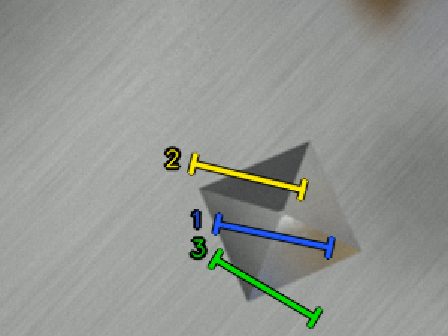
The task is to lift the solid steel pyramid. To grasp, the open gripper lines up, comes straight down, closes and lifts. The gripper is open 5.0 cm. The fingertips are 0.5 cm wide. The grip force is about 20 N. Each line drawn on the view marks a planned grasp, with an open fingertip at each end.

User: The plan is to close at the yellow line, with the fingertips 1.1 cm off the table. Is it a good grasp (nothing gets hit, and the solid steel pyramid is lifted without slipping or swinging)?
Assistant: No.
